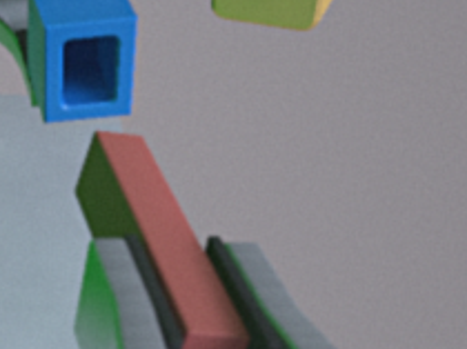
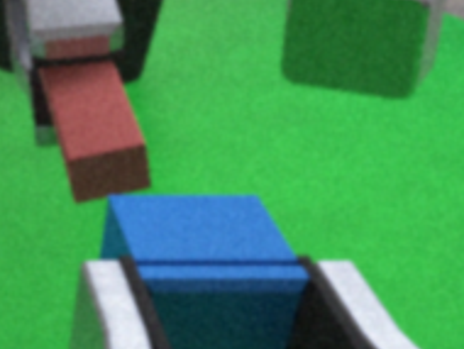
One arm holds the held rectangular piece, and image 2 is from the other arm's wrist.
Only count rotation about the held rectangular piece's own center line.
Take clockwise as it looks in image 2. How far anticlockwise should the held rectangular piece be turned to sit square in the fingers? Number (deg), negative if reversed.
-7
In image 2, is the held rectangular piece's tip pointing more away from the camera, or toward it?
Toward
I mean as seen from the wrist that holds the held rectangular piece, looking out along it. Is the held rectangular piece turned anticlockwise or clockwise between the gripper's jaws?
Clockwise
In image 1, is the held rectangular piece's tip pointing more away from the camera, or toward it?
Away
